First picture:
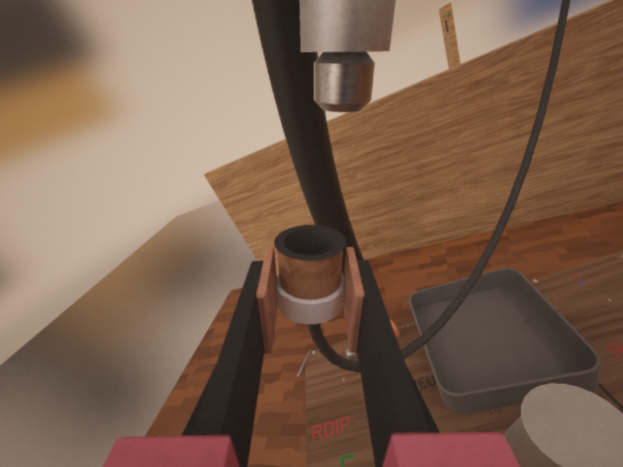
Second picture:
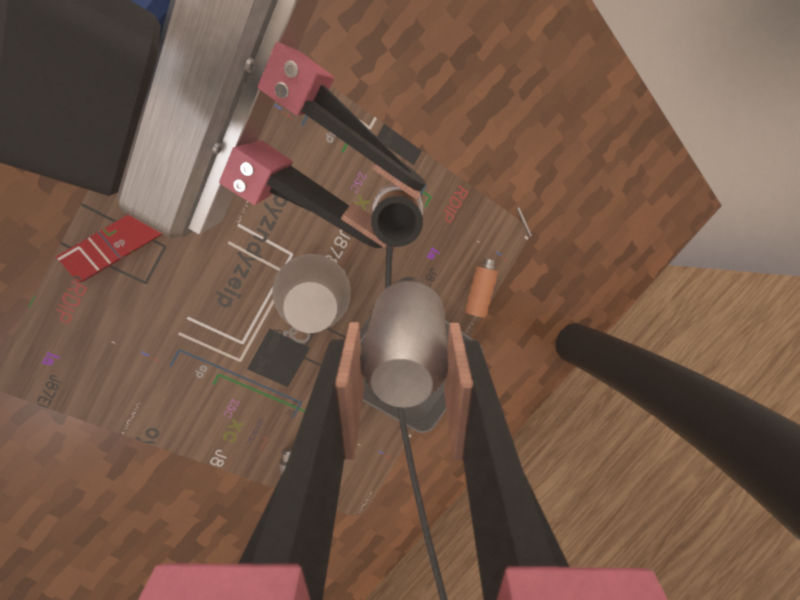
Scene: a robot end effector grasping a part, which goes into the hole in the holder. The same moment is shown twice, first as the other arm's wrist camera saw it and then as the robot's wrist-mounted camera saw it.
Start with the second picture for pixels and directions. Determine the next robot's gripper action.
Tilt the part's tail end 3.5° to the right and 2.7° away from the viewer, pivoting on its leading end. Move the part 5.8 mm to the left and 15.3 mm toward the viewer. Then push it straight in.
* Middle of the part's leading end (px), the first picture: (342, 108)
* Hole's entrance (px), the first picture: (310, 240)
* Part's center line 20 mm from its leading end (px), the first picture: (346, 23)
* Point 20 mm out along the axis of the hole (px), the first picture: (309, 178)
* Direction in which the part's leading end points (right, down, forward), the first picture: [0.00, 0.84, 0.55]
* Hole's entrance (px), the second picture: (397, 222)
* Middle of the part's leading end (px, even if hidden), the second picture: (411, 294)
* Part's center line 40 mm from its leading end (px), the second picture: (404, 360)
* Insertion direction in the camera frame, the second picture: [0.01, -0.51, 0.86]
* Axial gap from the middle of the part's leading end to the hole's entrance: 36.7 mm
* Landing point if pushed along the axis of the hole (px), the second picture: (409, 255)
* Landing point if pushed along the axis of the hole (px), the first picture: (336, 222)
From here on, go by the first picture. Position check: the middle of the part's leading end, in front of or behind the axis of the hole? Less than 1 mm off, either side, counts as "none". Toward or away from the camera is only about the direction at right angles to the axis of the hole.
Behind
